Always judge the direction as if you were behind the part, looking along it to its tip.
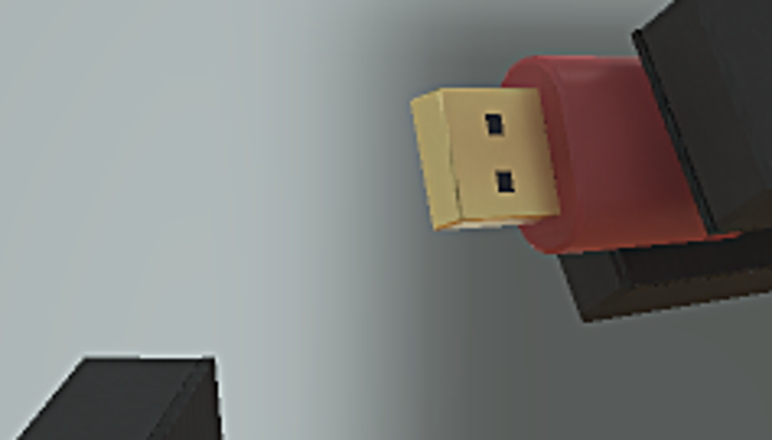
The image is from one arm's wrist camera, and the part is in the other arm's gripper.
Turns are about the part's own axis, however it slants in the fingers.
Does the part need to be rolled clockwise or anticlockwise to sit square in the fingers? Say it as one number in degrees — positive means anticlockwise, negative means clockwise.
-14.1

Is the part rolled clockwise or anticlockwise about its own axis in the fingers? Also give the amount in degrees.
anticlockwise, 14.1°
